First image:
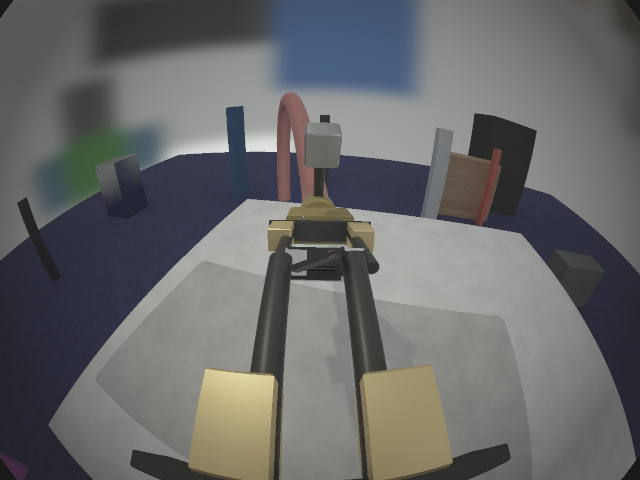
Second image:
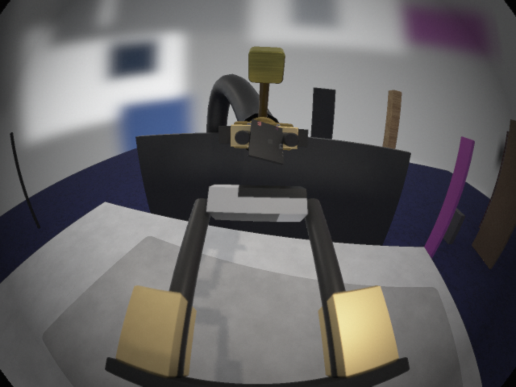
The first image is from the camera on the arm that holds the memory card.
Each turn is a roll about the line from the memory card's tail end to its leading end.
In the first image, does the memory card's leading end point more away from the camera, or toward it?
away
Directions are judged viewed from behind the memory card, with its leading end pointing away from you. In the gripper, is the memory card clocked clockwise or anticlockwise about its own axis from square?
anticlockwise
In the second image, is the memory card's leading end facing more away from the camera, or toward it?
toward
